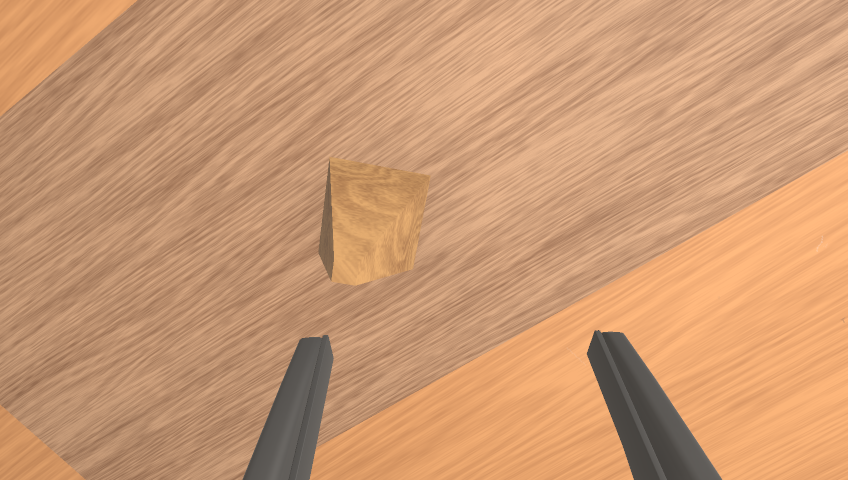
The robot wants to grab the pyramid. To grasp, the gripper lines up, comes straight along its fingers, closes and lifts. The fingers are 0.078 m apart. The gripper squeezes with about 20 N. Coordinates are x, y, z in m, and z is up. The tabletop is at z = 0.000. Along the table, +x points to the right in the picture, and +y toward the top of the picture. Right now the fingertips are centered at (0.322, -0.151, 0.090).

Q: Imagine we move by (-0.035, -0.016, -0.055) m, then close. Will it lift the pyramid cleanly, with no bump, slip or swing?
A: No.
